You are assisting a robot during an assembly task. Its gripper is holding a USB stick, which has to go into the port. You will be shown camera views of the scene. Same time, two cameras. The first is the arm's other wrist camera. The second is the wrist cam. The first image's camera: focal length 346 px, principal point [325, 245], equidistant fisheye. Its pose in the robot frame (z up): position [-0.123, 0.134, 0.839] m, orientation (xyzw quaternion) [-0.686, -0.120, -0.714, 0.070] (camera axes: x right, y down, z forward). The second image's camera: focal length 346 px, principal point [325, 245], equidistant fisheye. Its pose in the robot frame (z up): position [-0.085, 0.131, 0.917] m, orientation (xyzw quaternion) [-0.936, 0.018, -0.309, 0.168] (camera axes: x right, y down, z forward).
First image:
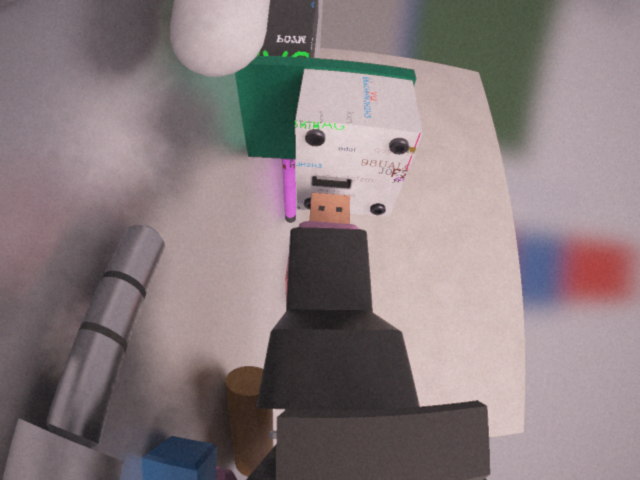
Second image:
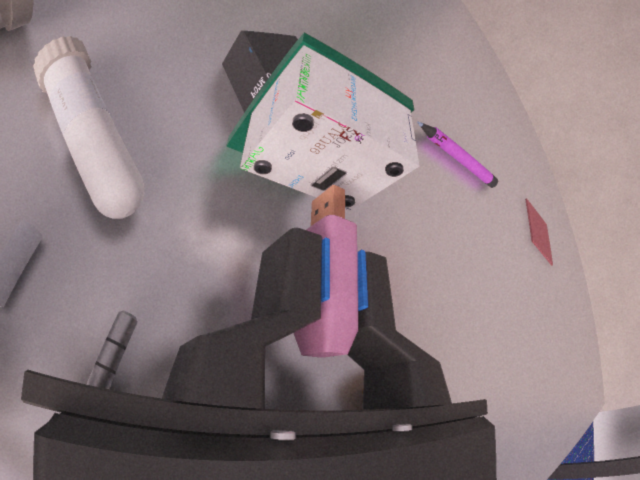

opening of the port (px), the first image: [331, 182]
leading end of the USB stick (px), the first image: [330, 197]
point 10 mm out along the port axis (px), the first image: [330, 207]
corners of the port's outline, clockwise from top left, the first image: [312, 175], [352, 179], [350, 188], [311, 185]
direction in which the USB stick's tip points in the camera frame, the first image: [0.05, -0.89, 0.45]
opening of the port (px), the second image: [328, 179]
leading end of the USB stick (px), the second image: [328, 195]
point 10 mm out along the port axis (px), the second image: [327, 205]
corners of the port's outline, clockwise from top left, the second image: [310, 185], [333, 166], [347, 172], [323, 190]
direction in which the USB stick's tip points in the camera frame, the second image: [0.03, -0.91, 0.42]
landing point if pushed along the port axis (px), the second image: [328, 179]
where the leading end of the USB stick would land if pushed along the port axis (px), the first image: [331, 182]
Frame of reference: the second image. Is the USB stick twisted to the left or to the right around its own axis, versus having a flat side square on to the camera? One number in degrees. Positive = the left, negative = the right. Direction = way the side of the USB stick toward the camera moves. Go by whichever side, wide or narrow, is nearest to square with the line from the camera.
-35
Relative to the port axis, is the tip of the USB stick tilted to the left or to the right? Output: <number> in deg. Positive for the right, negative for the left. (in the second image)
0
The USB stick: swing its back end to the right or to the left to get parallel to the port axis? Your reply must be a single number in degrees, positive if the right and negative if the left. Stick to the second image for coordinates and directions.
0
